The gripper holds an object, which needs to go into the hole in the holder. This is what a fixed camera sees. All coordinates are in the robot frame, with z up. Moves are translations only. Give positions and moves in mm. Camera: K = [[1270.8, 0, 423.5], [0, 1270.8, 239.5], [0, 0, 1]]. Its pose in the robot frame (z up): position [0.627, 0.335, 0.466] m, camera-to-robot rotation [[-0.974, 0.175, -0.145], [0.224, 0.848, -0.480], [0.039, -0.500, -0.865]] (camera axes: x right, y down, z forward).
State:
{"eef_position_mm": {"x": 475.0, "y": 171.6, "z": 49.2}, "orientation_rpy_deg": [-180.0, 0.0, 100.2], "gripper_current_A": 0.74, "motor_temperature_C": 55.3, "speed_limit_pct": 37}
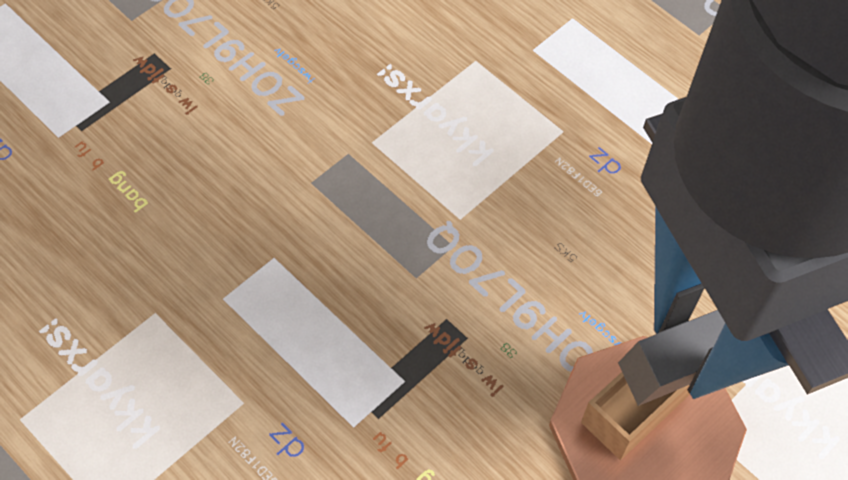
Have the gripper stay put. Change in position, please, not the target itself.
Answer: {"x": 0.0, "y": 0.0, "z": 0.0}
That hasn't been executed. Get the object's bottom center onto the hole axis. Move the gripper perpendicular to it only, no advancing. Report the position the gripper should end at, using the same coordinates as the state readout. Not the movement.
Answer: {"x": 479.2, "y": 167.7, "z": 49.2}
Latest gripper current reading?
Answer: 0.74 A
